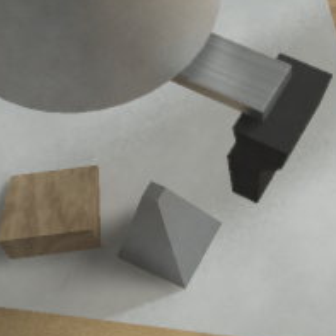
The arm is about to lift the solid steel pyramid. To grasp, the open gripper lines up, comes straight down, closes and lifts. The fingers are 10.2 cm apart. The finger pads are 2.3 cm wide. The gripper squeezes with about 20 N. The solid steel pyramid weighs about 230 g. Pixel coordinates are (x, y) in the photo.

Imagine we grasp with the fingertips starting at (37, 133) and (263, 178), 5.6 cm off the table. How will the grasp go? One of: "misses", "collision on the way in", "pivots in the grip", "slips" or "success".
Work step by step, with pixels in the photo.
Way in: clear.
Between the pads: nothing. They close 0.4 cm short of it.
Answer: misses
